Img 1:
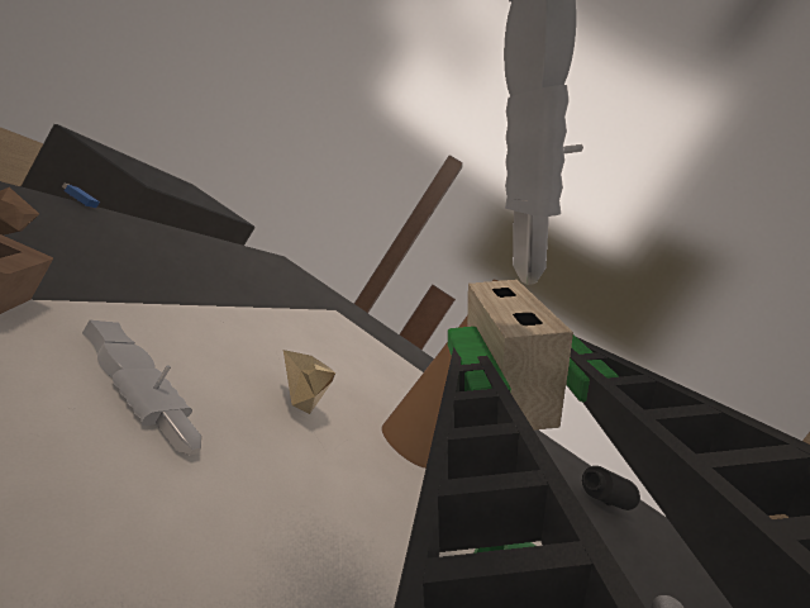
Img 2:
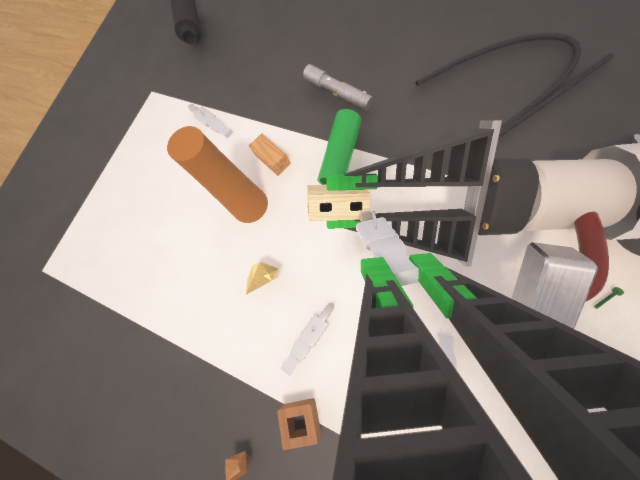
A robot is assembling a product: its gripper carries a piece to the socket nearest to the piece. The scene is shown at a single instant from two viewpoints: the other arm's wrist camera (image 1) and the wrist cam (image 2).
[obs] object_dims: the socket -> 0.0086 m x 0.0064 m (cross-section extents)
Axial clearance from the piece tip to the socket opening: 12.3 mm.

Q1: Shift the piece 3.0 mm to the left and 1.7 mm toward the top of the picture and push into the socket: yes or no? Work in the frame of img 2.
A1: No. Tilt the piece's tail end 2° toward the top of the picture, pivoting on its tip. Turn it 12° clockwise, as seen from its tail end. Then make that move, and push it straight in.

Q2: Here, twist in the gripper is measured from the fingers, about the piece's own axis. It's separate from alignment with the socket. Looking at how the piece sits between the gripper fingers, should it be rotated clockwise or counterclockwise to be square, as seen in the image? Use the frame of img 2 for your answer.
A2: Clockwise

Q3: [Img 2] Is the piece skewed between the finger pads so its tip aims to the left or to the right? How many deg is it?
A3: 0°
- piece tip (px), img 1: (528, 282)
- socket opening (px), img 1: (527, 318)
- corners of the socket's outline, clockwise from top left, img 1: (511, 313), (532, 311), (544, 324), (521, 326)
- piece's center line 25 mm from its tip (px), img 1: (531, 183)
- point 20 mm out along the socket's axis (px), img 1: (532, 250)
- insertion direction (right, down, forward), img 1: [0.06, 0.92, 0.39]
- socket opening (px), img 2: (356, 206)
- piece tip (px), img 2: (364, 214)
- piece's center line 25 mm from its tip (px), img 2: (373, 228)
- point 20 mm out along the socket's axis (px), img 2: (362, 215)
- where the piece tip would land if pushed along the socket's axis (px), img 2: (360, 208)
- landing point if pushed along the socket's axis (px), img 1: (525, 323)
